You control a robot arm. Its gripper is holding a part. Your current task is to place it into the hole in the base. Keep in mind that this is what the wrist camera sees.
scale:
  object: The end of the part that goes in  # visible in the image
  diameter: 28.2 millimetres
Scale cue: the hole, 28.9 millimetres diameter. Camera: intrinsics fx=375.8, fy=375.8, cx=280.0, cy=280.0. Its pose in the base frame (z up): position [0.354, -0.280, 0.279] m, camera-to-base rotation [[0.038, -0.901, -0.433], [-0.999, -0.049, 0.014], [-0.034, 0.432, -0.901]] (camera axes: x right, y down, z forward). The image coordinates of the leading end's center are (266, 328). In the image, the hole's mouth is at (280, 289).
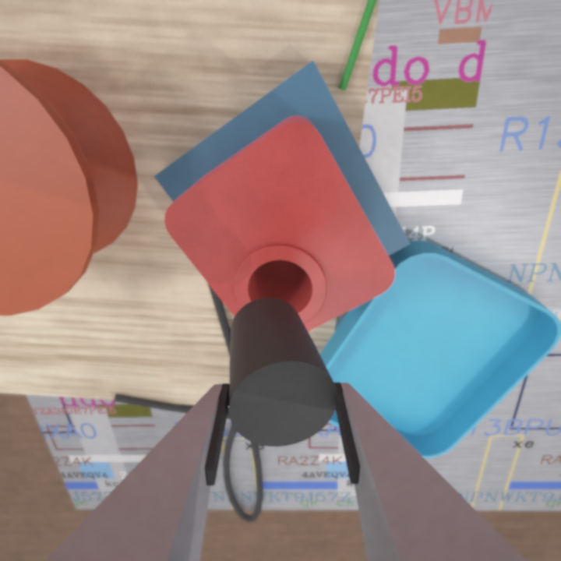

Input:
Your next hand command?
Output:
Swing the part's back end 11° to the left, pivoting on its leading end. Move the part 4 mm to the right. Then slide it straight in.
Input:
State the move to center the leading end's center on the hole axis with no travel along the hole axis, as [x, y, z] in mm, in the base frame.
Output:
[-0.5, -3.9, 0.0]
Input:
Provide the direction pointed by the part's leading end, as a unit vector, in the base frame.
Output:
[-0.02, 0.19, -0.98]
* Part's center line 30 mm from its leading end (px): (279, 383)
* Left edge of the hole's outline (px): (247, 286)
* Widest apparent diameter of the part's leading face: 71 px
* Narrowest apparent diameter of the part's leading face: 59 px
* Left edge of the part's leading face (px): (230, 328)
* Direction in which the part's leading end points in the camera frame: [-0.16, -0.42, 0.89]
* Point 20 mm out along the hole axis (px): (278, 312)
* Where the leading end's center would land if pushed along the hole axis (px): (271, 288)
